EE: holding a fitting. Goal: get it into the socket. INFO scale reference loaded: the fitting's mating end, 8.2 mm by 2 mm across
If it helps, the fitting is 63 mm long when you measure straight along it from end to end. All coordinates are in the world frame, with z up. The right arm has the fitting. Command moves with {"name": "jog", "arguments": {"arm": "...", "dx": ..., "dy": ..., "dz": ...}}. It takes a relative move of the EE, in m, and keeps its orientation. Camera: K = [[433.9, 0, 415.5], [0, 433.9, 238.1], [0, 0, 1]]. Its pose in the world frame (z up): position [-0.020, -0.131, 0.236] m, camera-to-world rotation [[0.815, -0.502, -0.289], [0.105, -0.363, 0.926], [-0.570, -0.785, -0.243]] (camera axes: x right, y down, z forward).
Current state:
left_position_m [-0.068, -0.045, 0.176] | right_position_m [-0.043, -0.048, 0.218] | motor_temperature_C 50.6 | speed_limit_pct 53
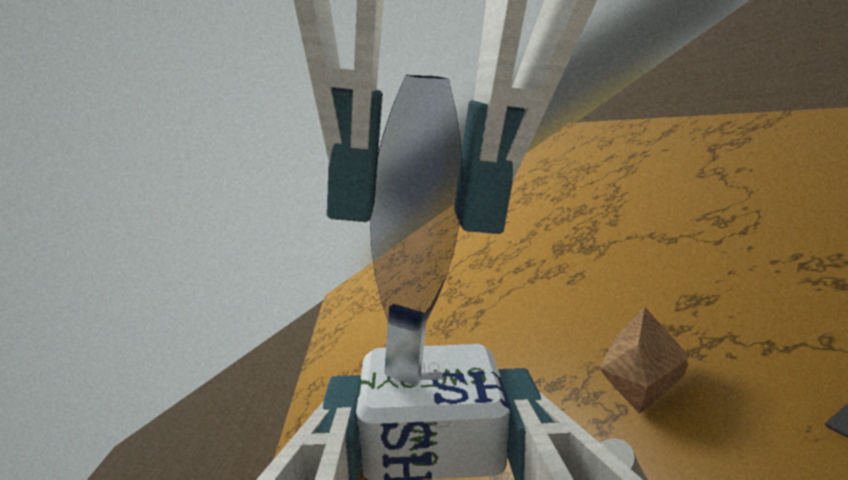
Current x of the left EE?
-0.068 m
